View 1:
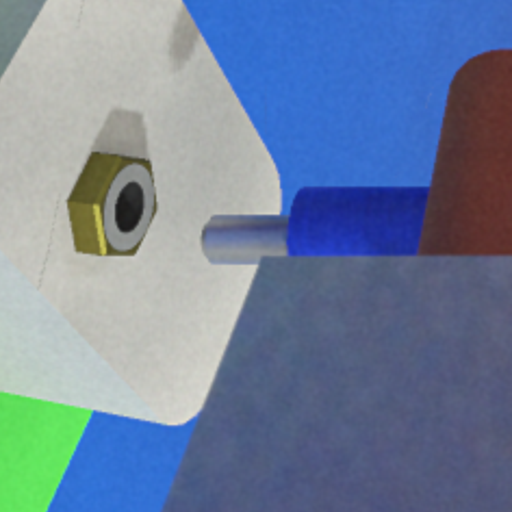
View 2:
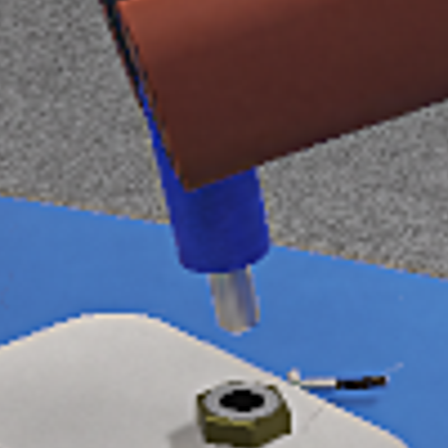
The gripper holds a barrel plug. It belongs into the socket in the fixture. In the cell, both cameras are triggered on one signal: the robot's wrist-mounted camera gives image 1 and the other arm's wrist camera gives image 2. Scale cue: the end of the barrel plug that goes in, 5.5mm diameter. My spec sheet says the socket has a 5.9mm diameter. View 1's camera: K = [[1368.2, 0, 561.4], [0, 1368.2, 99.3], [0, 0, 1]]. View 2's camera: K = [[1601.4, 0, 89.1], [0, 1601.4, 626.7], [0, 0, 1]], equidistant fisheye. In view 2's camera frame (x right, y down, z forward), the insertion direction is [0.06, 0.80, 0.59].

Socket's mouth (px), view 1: x=129, y=207
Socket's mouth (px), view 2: x=242, y=401
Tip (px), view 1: x=207, y=239
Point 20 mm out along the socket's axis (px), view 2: x=240, y=258
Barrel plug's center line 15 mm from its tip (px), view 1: x=339, y=239
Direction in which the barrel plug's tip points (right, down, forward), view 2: [0.22, 0.73, 0.64]
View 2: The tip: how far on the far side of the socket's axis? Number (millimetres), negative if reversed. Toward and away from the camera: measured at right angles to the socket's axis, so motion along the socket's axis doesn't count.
2
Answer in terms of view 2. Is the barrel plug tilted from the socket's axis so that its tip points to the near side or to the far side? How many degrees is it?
6° to the far side
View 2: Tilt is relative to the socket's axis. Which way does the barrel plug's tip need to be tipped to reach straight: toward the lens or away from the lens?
Toward the lens, by 6°.
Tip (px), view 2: x=240, y=324
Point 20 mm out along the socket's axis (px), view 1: x=291, y=232
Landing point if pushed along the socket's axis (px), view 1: x=130, y=227
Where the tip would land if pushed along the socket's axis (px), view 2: x=240, y=392
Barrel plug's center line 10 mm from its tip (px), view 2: x=226, y=257
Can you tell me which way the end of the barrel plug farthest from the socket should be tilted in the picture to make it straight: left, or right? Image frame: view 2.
Right
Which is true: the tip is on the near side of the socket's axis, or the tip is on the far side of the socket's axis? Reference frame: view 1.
Far side
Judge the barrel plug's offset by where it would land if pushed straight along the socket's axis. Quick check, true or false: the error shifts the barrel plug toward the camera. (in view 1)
False
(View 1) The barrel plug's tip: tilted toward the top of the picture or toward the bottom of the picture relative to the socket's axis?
Down
